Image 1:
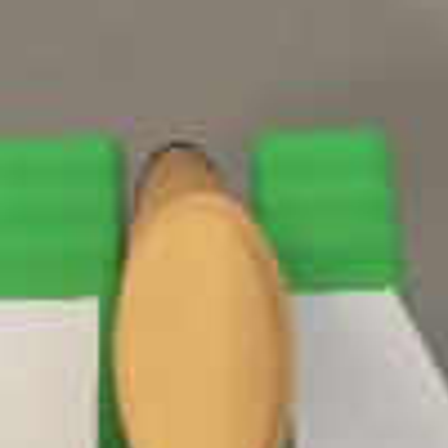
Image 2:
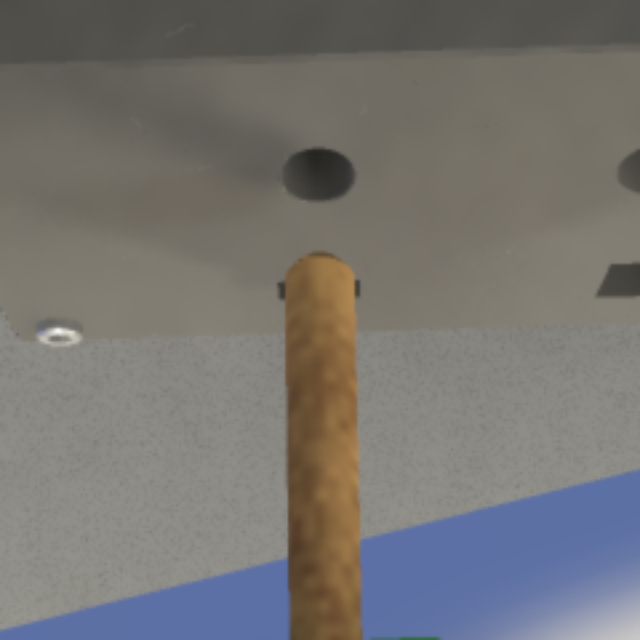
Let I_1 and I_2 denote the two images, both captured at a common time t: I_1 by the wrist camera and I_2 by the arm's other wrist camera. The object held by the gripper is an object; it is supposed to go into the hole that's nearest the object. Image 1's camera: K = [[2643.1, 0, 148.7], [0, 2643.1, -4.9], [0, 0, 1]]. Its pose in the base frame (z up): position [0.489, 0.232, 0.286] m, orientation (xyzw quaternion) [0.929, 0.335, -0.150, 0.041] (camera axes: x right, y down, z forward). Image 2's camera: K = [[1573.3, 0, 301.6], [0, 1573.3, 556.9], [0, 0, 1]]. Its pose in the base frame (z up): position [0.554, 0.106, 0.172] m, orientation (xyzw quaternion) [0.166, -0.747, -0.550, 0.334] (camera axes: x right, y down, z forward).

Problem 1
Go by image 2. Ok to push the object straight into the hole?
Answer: Yes. It's lined up and straight, so push it straight in.

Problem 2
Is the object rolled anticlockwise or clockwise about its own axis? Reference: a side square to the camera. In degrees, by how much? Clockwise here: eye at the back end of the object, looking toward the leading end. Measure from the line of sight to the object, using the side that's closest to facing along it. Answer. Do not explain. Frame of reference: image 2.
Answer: 0.0°
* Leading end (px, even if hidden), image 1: [182, 234]
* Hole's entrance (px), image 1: [181, 228]
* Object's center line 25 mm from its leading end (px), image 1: [186, 258]
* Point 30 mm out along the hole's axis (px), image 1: [180, 258]
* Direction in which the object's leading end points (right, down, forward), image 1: [0.00, 0.04, 1.00]
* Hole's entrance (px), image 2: [317, 177]
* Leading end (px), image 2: [319, 272]
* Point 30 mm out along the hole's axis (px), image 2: [327, 518]
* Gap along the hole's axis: 9 mm
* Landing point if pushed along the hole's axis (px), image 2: [316, 177]
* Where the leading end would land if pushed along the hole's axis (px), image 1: [182, 227]
